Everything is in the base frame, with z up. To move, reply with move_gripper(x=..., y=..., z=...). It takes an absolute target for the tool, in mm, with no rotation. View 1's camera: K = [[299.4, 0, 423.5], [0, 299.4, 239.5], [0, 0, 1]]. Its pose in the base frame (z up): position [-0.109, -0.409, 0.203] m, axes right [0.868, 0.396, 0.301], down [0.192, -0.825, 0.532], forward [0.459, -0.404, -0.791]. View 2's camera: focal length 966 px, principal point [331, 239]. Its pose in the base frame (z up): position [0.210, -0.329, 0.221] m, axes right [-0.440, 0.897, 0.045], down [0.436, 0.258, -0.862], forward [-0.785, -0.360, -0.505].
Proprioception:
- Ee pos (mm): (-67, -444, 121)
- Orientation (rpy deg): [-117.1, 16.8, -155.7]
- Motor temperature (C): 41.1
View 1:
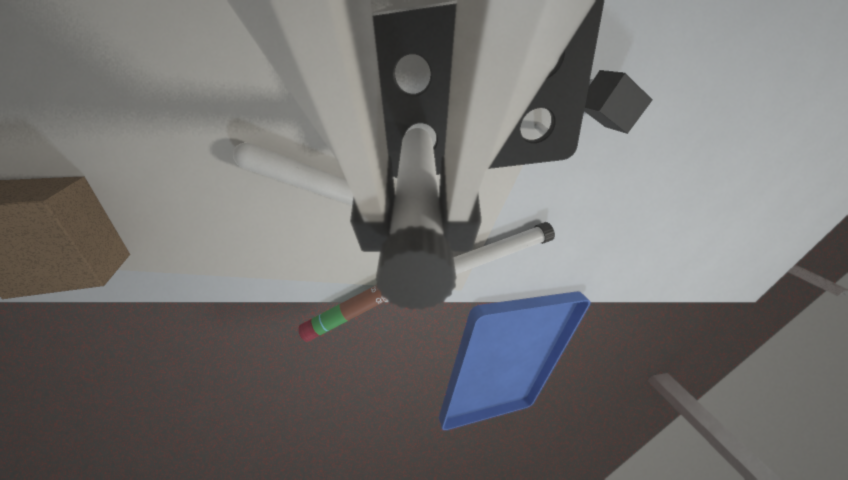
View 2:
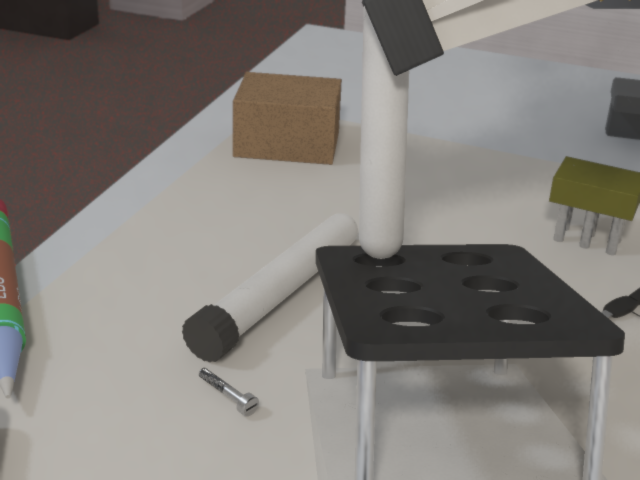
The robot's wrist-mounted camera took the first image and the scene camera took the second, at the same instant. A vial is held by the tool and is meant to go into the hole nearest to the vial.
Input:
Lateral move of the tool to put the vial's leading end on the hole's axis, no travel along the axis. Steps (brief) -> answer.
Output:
Now at (-67, -444, 121)
Move by (2, 0, 0)
x: -67 + 2 = -65
y: -444 + 0 = -444
z: 121 + 0 = 121
Final answer: move_gripper(x=-65, y=-444, z=121)
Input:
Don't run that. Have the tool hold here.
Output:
move_gripper(x=-67, y=-444, z=121)
